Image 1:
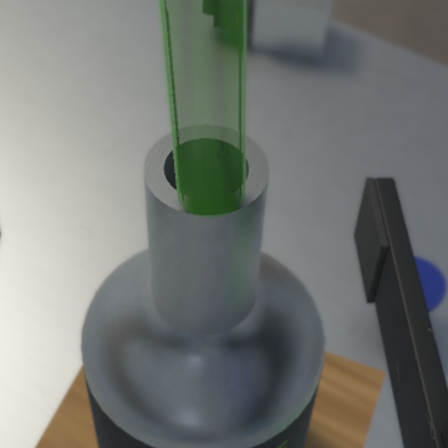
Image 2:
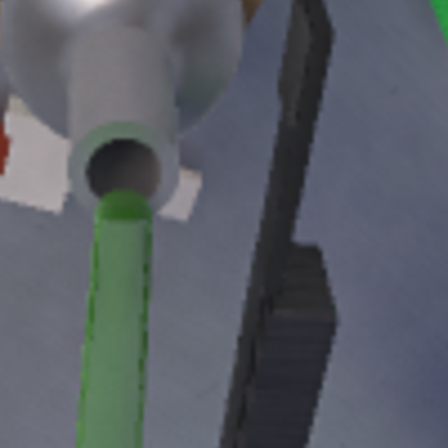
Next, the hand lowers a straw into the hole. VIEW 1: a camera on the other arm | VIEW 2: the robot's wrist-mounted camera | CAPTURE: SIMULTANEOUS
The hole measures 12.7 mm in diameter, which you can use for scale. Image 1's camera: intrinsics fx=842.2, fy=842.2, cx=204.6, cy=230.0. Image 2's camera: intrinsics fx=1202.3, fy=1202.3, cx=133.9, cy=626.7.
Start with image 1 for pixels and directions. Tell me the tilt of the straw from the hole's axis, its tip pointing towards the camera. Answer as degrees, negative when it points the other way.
-2
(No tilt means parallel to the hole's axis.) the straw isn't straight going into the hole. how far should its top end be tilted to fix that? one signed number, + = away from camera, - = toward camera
+2°
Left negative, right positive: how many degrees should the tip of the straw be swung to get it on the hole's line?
-3°
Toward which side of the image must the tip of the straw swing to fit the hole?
Left
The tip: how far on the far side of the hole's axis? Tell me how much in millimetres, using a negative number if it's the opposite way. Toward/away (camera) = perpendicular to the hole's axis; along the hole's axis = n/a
-6.5
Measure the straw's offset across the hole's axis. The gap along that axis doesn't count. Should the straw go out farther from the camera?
Yes
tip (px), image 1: (211, 191)
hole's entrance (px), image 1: (206, 167)
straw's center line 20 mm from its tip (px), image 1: (206, 86)
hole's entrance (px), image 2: (124, 173)
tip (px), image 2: (124, 214)
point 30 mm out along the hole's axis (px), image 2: (126, 285)
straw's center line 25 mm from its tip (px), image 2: (117, 312)
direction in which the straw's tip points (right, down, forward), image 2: [0.03, -0.81, 0.58]
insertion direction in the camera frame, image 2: [-0.02, -0.79, 0.61]
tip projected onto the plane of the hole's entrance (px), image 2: (124, 208)
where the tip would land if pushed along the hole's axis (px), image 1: (211, 200)
